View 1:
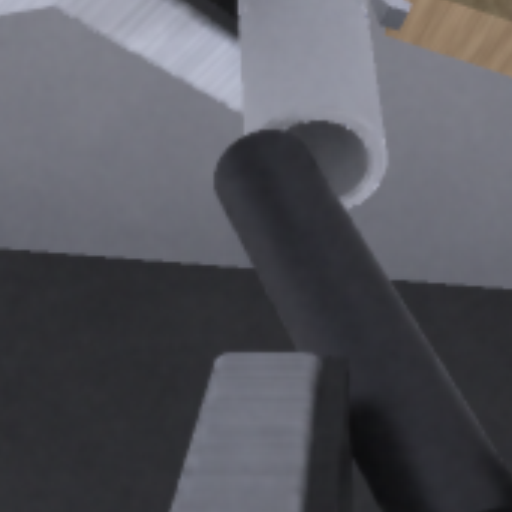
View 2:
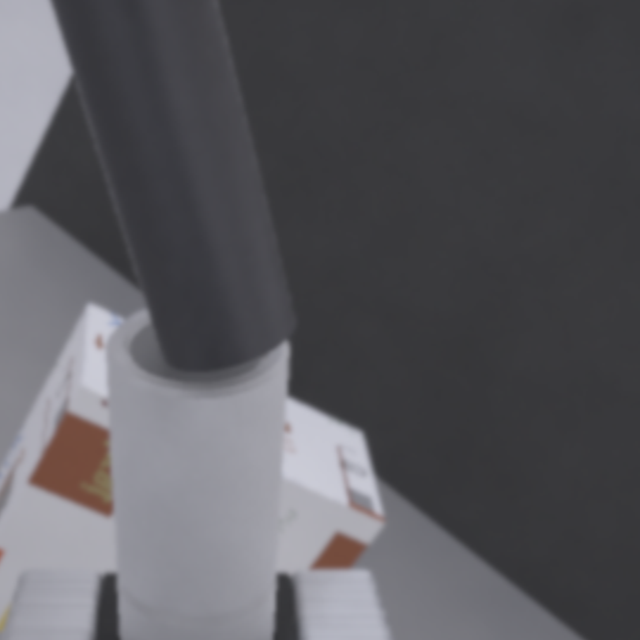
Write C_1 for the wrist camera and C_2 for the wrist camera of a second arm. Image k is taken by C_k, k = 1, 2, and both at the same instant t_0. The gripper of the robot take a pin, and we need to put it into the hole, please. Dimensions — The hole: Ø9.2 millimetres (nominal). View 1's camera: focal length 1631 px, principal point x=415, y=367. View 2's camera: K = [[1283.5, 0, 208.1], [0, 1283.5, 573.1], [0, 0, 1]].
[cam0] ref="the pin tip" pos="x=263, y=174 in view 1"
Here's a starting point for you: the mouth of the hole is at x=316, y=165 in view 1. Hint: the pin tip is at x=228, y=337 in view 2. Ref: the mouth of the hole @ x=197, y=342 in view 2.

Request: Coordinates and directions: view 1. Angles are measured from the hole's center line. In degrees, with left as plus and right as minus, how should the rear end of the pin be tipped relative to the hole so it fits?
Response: +15.3°

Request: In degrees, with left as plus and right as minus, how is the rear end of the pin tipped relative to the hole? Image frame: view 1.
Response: -15.3°

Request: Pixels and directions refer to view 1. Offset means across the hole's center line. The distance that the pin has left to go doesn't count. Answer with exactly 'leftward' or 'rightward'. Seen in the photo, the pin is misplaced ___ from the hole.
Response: leftward

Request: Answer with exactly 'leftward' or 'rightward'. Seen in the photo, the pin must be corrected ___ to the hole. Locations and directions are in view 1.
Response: rightward

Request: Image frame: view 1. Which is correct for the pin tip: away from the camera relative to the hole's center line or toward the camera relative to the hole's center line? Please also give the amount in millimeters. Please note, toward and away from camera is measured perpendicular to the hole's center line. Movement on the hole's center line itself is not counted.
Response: toward, 2.0 mm

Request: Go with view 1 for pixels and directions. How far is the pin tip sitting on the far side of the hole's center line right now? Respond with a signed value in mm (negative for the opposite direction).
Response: -2.0

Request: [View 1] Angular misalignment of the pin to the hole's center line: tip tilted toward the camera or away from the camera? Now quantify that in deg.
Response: away, 6.5°

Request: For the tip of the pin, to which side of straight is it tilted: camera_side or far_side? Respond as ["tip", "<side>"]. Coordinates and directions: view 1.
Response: ["tip", "far_side"]
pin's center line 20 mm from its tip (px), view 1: x=339, y=307
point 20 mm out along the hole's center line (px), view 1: x=331, y=325
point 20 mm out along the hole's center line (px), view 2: x=197, y=38
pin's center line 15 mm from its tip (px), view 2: x=162, y=101
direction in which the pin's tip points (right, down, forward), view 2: [0.26, 0.79, 0.55]
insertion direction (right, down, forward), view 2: [-0.01, 0.75, 0.66]
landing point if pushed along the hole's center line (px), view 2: x=227, y=380
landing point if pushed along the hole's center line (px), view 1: x=261, y=151
